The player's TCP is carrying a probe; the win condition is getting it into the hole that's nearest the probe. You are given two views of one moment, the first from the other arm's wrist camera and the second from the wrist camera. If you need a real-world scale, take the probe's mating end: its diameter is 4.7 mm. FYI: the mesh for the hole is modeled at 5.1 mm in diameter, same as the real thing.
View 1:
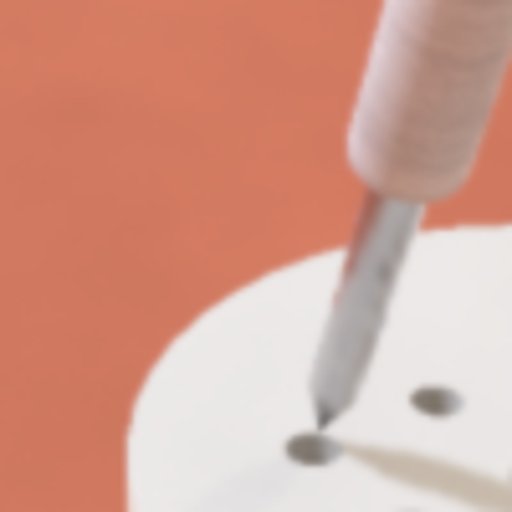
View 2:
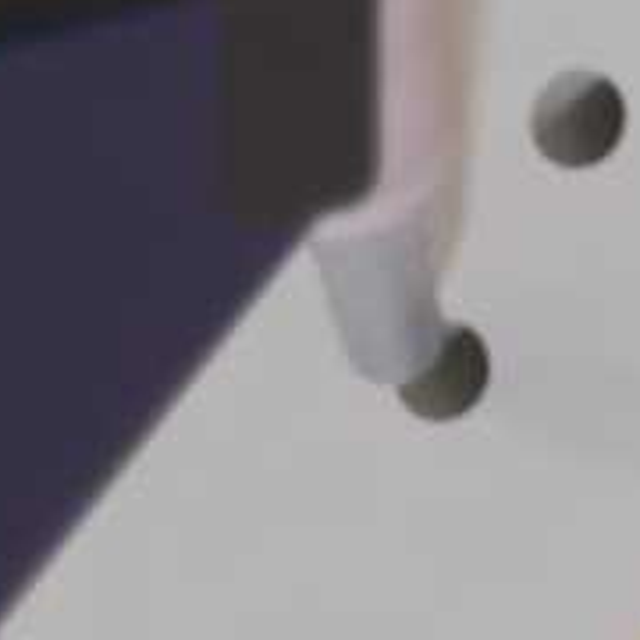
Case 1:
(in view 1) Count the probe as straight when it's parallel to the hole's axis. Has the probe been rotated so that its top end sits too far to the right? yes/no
yes
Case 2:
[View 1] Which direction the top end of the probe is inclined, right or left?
It is inclined to the right.
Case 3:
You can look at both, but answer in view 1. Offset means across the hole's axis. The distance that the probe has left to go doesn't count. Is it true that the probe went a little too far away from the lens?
Yes
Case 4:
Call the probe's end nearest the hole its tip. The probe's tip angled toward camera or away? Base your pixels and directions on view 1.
away
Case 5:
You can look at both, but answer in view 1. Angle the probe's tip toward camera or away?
toward
